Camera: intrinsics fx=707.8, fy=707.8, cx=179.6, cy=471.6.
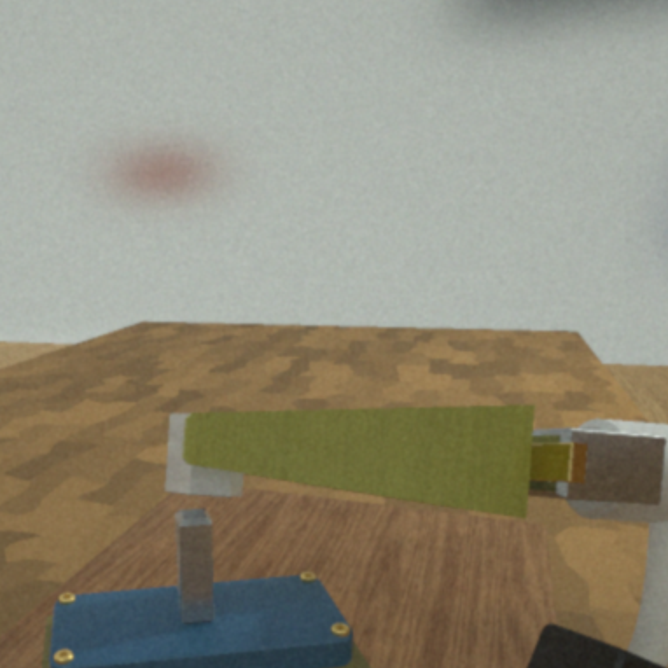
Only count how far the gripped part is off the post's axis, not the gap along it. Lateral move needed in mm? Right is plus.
-4.1 mm
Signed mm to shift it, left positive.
4.1 mm
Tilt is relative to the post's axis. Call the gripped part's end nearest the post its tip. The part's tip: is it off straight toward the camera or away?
Toward, by 19°.
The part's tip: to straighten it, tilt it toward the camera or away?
Away, by 19°.
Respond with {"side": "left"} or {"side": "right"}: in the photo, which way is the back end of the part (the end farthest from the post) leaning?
{"side": "right"}
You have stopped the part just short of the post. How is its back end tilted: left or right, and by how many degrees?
Right, 5°
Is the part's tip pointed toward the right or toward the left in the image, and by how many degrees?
Toward the left, 5°
